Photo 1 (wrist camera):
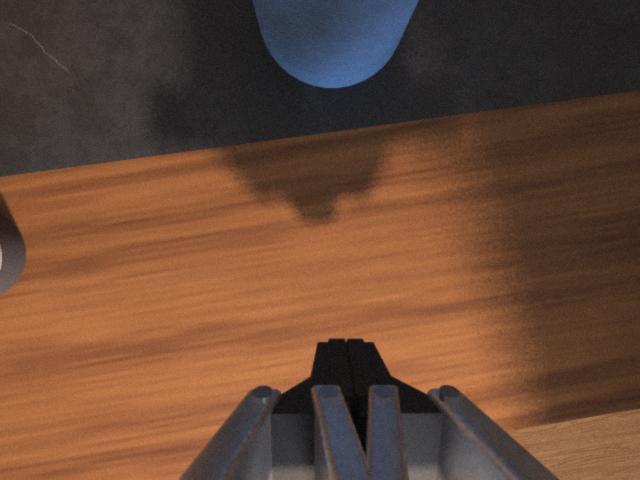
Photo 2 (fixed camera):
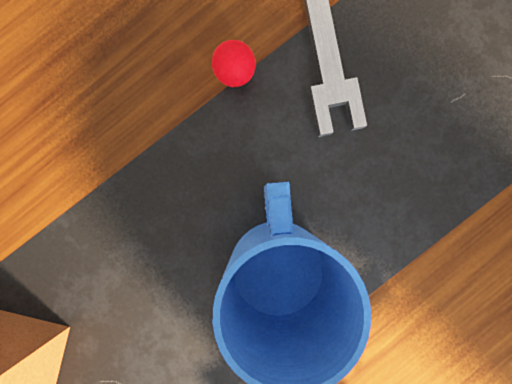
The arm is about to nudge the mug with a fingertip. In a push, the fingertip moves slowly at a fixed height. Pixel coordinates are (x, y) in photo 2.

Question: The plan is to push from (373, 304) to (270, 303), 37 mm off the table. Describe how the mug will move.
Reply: It slides, and turns clockwise by about 55° (seen from above).

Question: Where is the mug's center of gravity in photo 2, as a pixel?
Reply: (281, 275)
